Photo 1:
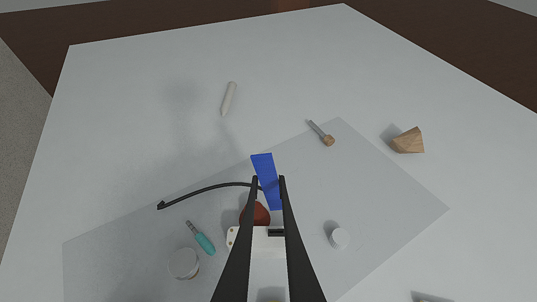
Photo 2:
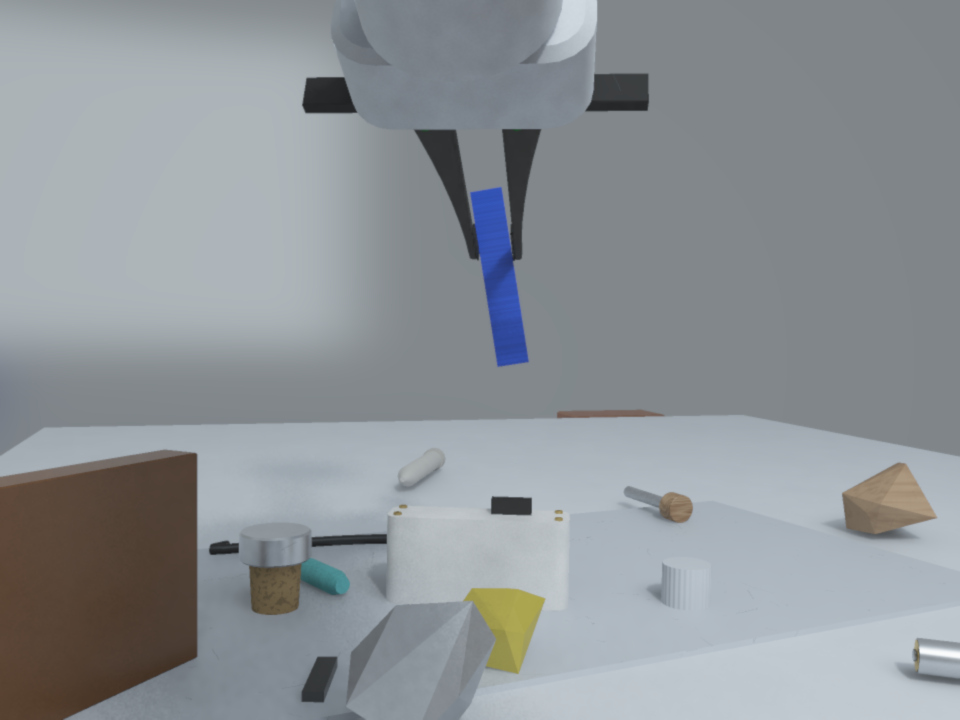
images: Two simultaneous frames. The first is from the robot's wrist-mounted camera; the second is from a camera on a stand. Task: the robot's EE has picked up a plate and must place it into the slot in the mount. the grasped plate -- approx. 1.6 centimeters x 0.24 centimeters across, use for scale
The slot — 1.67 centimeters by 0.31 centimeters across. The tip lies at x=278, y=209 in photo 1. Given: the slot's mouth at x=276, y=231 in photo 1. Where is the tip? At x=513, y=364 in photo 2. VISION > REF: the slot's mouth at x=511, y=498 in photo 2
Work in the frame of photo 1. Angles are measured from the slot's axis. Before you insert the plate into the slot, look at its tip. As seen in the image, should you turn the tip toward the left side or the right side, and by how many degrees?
The left side, 10 degrees
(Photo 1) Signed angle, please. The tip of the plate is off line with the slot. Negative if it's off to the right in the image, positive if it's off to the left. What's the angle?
-10°
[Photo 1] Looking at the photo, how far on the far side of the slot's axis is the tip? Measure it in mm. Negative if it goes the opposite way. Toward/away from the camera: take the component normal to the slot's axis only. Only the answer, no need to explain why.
-4.0
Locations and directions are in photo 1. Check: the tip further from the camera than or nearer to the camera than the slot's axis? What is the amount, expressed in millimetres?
4.0 mm nearer
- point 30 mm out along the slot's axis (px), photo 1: x=276, y=221
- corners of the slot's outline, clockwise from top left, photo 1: x=269, y=230, x=282, y=230, x=283, y=232, x=269, y=232
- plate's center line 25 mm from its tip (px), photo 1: x=274, y=197
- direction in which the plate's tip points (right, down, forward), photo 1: [0.17, 0.64, 0.75]
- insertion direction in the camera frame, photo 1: [0.00, 0.65, 0.76]
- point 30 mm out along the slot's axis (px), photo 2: x=512, y=440
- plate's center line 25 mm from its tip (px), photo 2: x=505, y=315
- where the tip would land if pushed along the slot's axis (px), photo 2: x=510, y=499
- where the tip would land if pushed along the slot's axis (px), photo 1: x=276, y=234
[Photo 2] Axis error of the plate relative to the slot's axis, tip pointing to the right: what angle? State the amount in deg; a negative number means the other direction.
10
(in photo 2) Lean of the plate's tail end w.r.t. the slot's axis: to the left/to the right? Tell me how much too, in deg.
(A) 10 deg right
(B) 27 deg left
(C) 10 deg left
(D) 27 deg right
C
